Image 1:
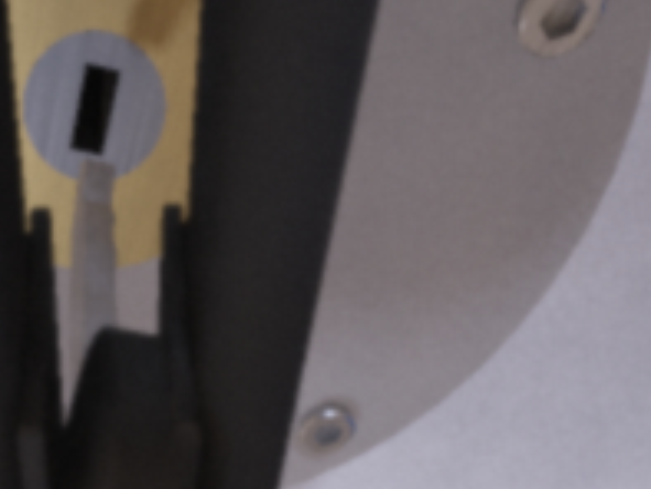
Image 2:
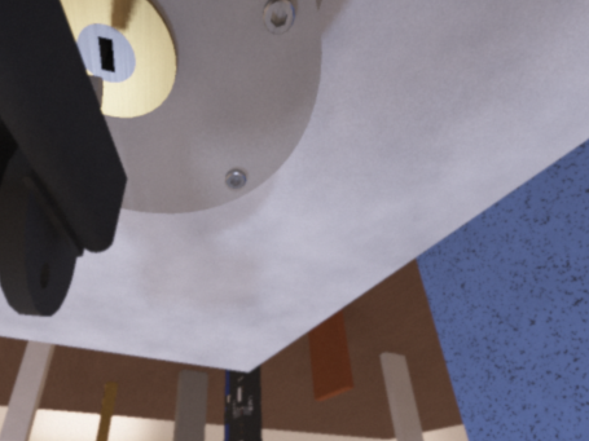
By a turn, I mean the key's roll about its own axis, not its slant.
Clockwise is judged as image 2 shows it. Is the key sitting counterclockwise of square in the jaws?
no

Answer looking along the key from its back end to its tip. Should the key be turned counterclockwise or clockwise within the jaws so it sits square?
counterclockwise

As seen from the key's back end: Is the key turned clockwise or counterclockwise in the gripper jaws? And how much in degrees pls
13° clockwise
